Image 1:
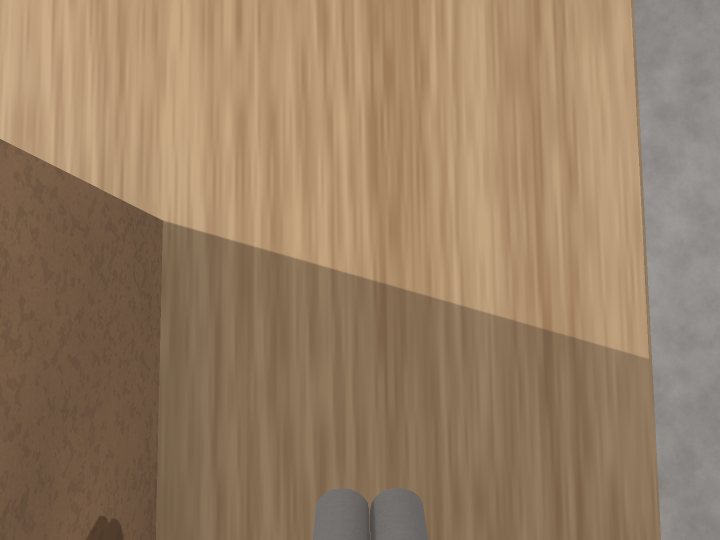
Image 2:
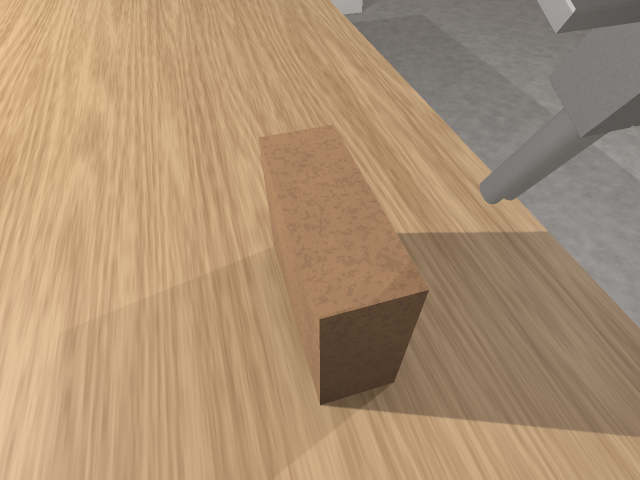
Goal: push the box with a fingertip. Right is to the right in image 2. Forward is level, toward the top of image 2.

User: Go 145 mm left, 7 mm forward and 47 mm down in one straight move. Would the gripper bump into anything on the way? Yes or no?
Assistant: Yes
